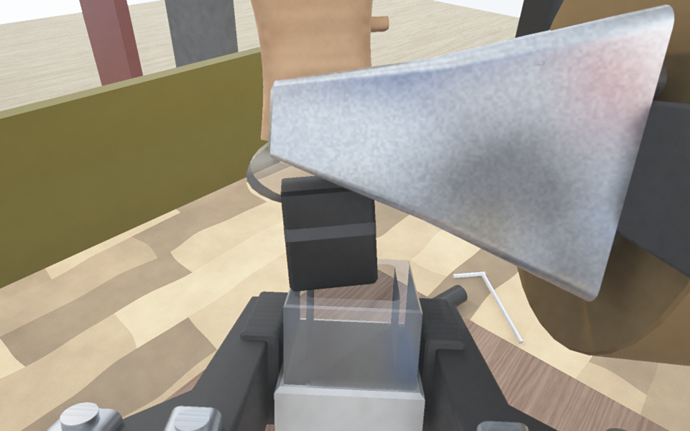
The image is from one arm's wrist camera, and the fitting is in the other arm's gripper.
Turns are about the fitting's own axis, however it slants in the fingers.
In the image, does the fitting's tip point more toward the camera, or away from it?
away

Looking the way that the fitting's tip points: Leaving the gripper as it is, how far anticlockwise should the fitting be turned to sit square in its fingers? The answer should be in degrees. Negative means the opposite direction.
-8.5
